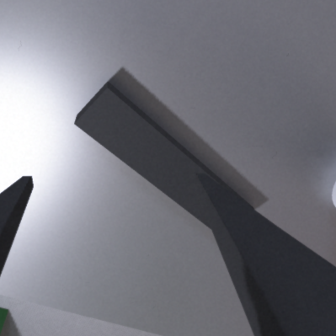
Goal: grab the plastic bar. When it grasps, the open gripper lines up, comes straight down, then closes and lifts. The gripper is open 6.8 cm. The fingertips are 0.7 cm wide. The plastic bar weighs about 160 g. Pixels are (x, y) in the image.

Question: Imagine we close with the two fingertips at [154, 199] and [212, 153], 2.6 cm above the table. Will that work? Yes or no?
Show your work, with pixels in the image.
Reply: Way in: clear.
Between the pads: nothing. They close 0.7 cm short of it.
Answer: No
